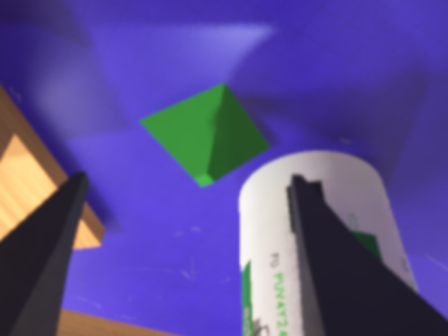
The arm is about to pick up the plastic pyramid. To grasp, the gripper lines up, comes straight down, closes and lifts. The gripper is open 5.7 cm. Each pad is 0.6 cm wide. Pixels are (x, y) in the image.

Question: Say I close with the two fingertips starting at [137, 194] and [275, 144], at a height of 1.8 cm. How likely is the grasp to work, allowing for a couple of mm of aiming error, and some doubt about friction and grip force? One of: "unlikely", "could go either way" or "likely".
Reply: could go either way
